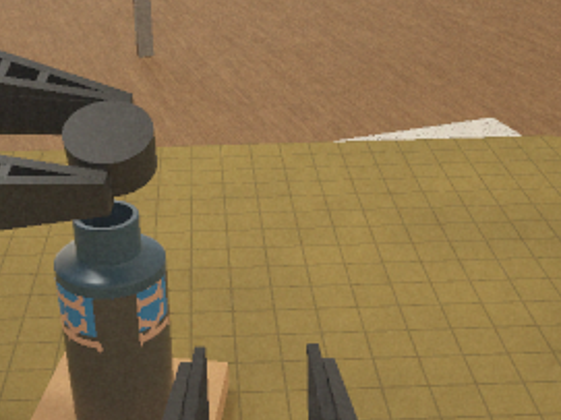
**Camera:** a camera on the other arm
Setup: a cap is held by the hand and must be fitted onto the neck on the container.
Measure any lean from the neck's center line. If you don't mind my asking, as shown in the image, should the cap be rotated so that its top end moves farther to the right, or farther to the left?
Its top end should move 3° farther to the right.

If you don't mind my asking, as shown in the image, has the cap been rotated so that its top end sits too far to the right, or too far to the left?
Its top end sits 3° too far to the left.

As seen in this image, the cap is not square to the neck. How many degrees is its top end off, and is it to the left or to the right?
3 degrees, to the left

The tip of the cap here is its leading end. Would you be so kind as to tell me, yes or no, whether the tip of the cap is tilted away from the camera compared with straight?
Yes

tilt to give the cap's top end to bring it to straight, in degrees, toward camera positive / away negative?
-21°

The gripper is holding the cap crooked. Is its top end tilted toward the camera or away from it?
toward

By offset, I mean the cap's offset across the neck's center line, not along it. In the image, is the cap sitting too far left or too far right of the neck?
Right

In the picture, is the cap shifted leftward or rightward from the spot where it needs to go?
It's shifted rightward.

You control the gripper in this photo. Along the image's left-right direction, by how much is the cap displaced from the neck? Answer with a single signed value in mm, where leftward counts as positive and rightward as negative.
-3 mm

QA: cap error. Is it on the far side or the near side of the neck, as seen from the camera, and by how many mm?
Near side, 4 mm

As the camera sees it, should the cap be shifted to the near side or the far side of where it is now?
the far side

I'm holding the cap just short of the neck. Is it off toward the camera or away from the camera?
It's off toward the camera.
